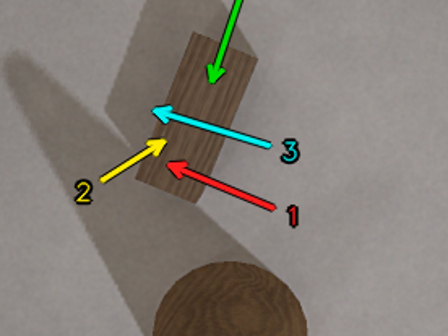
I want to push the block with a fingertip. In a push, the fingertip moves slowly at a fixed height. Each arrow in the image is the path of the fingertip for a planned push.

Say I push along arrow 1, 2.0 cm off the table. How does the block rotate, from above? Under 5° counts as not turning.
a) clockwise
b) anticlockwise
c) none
a

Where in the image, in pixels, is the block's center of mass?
(198, 116)

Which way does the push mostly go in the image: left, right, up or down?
left

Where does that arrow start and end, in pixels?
From (272, 207) to (170, 165)
